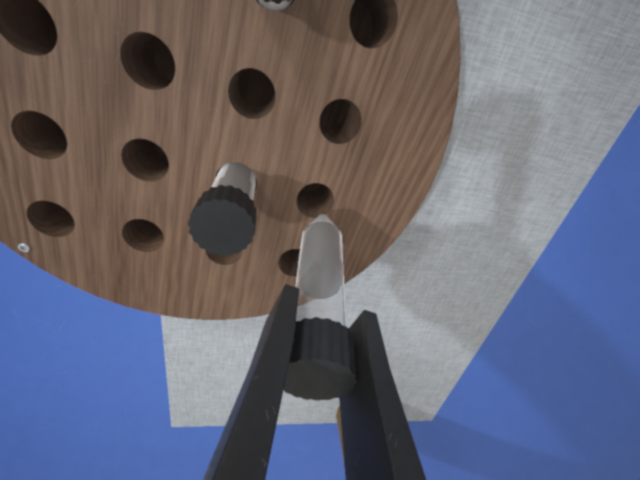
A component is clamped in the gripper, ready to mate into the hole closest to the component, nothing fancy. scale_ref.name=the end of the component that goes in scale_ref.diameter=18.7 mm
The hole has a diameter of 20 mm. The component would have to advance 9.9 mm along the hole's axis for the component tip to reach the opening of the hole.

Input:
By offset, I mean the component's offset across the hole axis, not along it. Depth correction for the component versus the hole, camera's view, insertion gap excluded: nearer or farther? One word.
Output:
nearer
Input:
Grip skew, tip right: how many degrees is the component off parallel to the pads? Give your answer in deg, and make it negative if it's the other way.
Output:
0
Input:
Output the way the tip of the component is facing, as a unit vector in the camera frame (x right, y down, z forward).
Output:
[0.03, -0.61, 0.79]
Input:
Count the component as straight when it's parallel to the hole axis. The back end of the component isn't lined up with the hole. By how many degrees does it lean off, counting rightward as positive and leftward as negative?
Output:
-10°
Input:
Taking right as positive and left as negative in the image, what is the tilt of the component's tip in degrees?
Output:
10°
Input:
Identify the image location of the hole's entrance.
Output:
(315, 200)
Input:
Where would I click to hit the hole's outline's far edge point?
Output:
(319, 217)
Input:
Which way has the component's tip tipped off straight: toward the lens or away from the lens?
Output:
Toward the lens, by 4°.
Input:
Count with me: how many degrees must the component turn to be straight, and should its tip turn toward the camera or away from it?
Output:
4 degrees, away from the camera.
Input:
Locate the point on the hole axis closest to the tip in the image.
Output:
(317, 209)
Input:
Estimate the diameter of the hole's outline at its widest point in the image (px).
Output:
38 px
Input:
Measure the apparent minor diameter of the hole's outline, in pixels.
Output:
34 px
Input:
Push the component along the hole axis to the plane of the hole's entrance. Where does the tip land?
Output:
(320, 209)
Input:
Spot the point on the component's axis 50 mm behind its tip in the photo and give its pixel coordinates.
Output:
(319, 290)
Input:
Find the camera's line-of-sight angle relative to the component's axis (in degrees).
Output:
33°
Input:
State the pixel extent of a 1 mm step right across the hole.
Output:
1.9
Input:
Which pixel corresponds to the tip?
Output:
(322, 218)
